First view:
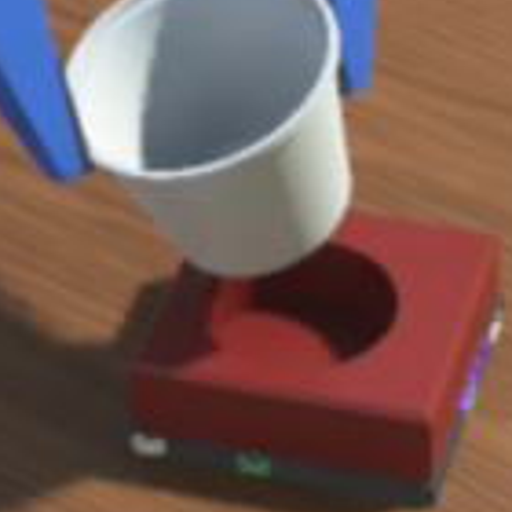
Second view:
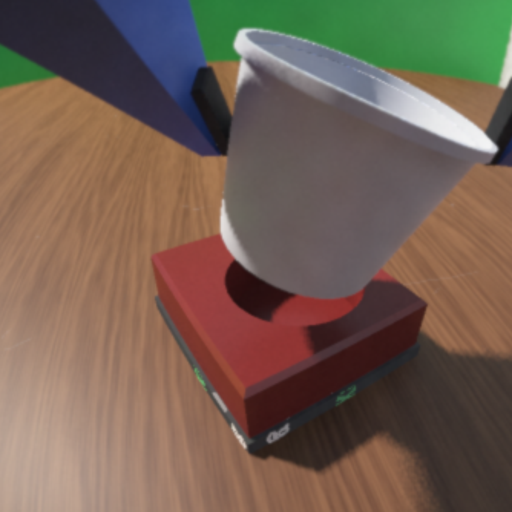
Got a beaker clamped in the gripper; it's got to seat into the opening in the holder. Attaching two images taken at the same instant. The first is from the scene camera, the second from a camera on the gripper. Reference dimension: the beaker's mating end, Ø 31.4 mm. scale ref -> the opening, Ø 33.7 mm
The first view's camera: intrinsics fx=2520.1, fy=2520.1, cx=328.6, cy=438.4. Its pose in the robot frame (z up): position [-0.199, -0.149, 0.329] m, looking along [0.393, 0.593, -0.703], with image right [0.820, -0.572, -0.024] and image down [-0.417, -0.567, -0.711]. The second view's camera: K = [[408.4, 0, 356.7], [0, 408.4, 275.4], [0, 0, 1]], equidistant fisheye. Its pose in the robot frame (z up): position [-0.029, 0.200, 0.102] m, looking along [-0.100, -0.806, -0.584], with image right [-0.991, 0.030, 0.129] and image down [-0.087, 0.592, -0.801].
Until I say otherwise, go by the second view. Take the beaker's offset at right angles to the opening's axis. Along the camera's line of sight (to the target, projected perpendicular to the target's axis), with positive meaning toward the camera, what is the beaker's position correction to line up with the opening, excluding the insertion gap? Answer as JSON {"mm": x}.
{"mm": -10}

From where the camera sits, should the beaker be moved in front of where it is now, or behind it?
behind

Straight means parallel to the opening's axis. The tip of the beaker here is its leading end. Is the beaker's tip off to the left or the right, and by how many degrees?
The left, 17.1°

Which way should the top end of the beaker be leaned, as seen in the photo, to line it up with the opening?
Left
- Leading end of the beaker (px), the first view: [259, 202]
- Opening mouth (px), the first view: [300, 303]
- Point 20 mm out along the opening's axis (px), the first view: [296, 212]
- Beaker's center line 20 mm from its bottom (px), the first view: [223, 123]
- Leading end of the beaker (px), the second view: [298, 241]
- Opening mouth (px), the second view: [295, 276]
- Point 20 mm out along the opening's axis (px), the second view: [299, 201]
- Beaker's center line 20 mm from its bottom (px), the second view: [339, 151]
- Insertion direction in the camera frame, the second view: [-0.13, 0.80, 0.58]
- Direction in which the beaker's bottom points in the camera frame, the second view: [-0.42, 0.74, 0.53]
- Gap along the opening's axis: 16 mm
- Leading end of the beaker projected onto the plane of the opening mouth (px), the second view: [295, 304]
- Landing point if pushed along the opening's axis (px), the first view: [263, 274]
